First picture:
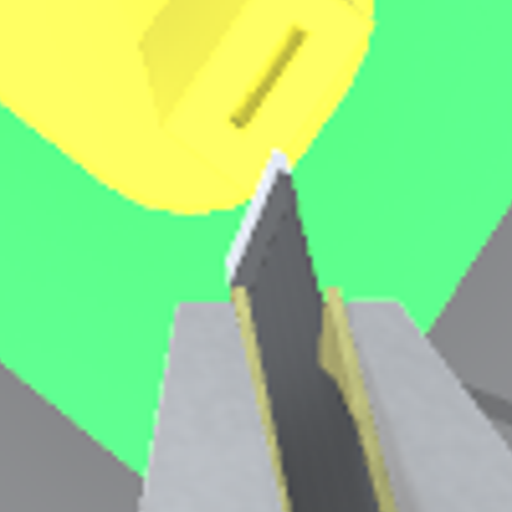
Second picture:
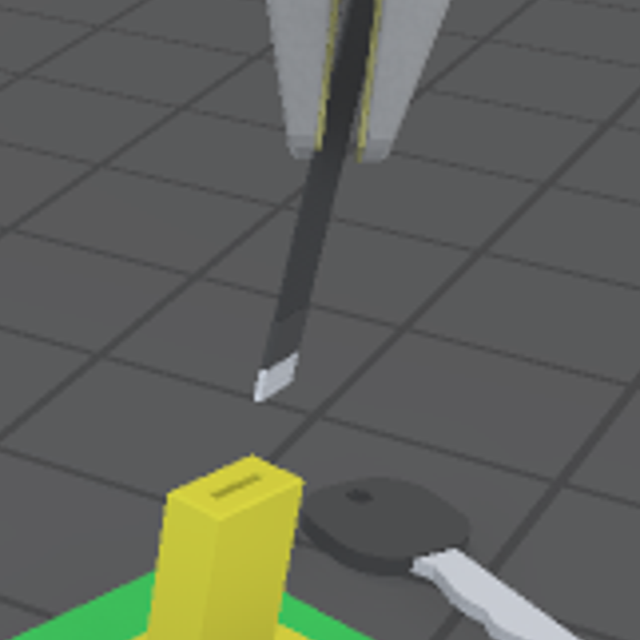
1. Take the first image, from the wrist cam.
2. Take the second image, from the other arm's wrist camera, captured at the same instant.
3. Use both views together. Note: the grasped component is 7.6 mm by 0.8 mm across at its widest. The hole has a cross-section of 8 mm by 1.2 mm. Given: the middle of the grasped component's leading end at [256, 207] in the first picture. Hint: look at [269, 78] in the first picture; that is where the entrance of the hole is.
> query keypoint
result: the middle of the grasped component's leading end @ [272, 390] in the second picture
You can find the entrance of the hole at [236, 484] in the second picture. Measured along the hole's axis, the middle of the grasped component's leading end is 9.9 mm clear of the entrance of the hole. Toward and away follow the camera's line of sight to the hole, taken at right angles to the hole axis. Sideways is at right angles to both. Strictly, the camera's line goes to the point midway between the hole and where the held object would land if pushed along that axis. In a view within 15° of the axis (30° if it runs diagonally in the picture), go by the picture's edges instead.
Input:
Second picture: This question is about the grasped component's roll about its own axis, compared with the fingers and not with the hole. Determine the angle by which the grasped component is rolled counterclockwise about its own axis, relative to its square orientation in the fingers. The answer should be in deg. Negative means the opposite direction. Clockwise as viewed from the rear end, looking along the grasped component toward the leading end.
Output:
-25
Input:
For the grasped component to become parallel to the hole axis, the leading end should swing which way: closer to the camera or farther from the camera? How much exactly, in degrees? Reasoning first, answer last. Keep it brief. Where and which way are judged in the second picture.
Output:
Leading end at [272, 390]
30 mm back along its center line: [331, 143]
If it were straight, that would be at [315, 144]
The difference has a component of 2.8 px farther from the camera
At about 3.36 px/mm, that's 2.8 / 3.36 = 0.8 mm
Its rear end leans asin(0.8 / 30) = 2° that way, so its leading end points closer to the camera
Answer: Farther, 2°
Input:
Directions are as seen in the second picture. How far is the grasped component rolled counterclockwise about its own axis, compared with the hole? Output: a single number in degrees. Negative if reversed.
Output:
11
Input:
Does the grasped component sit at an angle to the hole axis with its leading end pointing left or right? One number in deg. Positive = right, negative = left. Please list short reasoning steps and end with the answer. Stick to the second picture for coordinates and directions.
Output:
Leading end at [272, 390]
30 mm back along its center line: [331, 143]
If it were straight, that would be at [315, 144]
The difference has a component of 16.1 px right
At about 9.59 px/mm, that's 16.1 / 9.59 = 1.7 mm
Its rear end leans asin(1.7 / 30) = 3° that way, so its leading end points left
Answer: -3
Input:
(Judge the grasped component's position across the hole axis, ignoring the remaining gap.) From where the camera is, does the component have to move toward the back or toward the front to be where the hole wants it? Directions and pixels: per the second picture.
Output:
front
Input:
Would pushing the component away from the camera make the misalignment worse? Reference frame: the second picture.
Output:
Yes
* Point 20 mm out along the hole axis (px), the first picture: [313, 161]
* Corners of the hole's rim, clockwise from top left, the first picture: [294, 24], [309, 36], [243, 133], [228, 121]
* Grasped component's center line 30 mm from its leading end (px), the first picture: [299, 424]
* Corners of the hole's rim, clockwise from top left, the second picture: [209, 493], [255, 471], [263, 476], [217, 497]
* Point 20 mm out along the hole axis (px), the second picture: [262, 330]
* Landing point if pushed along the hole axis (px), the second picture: [259, 464]
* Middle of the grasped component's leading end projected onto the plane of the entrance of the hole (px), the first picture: [238, 163]
